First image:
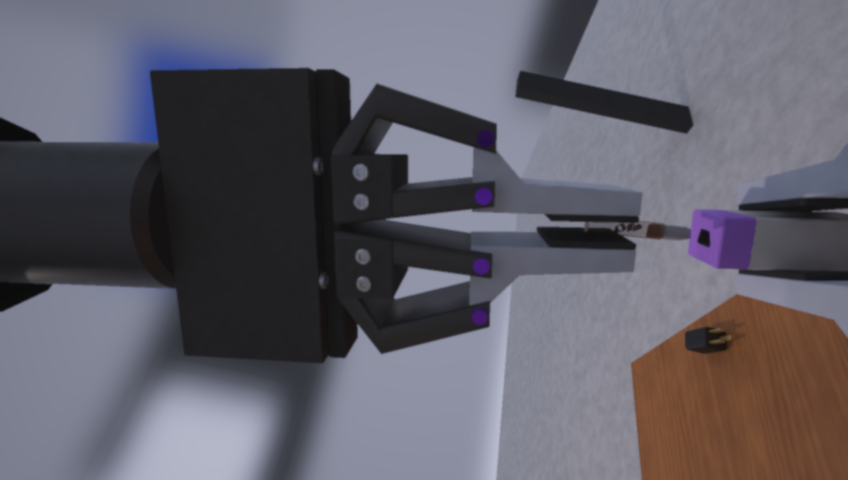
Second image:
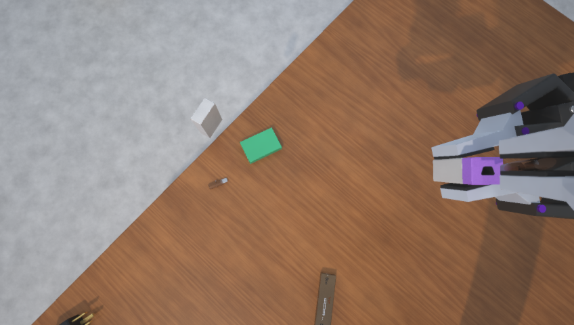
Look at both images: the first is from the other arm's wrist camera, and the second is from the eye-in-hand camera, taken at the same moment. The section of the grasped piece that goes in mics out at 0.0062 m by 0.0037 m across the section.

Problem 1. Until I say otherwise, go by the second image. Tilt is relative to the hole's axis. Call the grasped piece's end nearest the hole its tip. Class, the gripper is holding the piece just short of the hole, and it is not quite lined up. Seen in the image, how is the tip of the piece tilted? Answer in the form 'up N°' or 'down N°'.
down 4°

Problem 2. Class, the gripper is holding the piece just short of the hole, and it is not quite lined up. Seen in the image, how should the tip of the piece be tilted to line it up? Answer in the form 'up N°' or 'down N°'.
up 4°

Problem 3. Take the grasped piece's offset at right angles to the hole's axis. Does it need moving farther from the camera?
No.

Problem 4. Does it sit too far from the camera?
Yes.

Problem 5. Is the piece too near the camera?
No

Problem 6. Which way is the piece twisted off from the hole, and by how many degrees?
Counterclockwise, 16°

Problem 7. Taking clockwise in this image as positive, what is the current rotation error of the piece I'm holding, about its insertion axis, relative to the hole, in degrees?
-16°

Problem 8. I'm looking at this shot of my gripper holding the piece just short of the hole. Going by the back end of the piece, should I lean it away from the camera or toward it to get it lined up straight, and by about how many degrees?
Away from the camera, 8°

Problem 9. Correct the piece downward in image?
Yes
